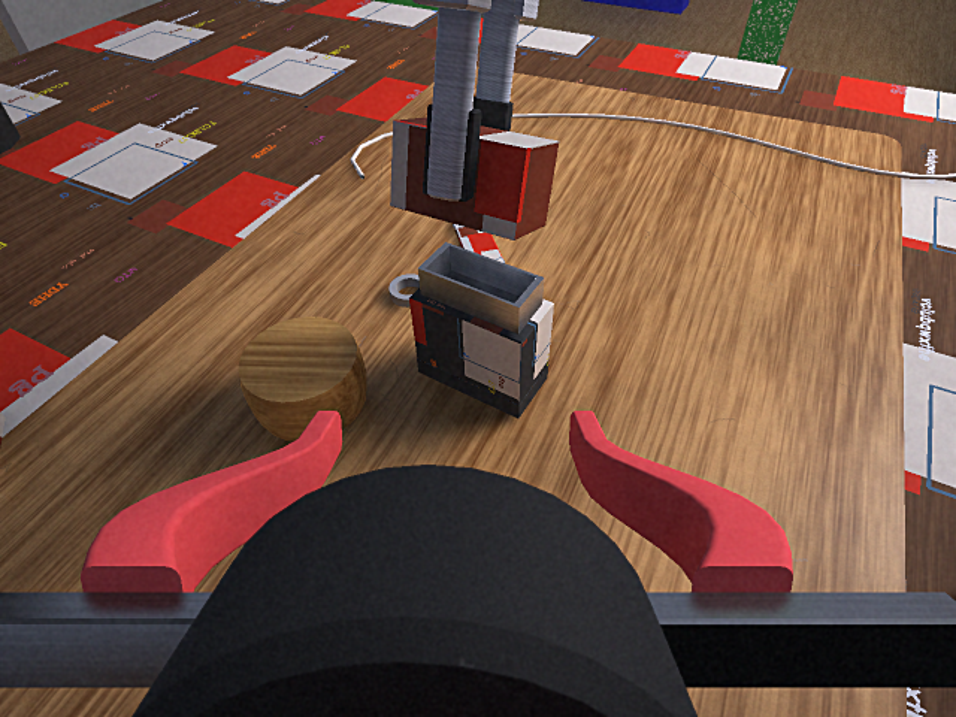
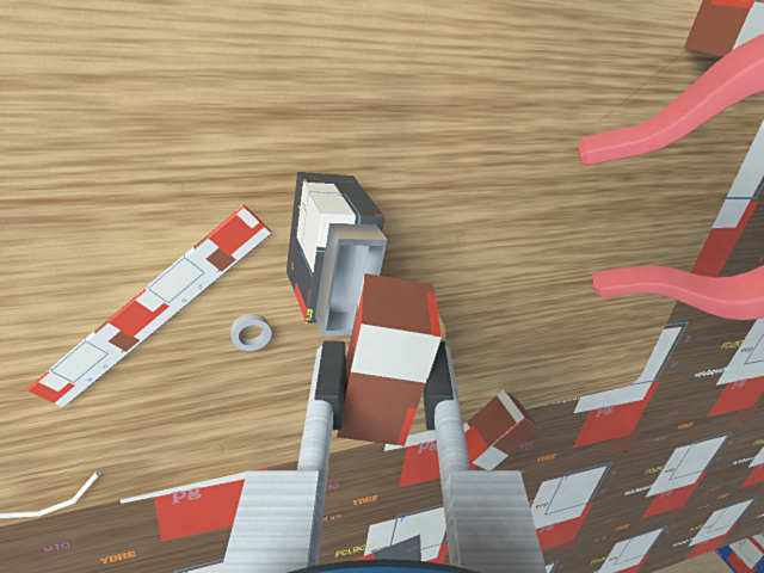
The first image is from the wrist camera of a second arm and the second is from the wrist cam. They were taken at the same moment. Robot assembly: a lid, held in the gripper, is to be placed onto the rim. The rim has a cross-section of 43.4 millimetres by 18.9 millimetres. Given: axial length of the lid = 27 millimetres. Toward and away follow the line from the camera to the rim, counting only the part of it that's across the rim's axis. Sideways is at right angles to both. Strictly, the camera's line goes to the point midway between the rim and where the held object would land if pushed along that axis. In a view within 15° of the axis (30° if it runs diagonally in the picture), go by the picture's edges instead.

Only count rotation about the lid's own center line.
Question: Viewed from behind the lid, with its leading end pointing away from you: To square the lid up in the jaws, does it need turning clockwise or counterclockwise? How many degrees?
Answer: counterclockwise, 11°
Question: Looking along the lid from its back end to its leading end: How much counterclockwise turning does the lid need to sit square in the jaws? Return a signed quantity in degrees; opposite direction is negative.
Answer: 11
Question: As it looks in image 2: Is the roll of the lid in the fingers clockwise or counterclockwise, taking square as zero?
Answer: clockwise
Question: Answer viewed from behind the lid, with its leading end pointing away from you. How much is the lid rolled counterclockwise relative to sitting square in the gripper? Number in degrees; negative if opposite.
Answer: -11
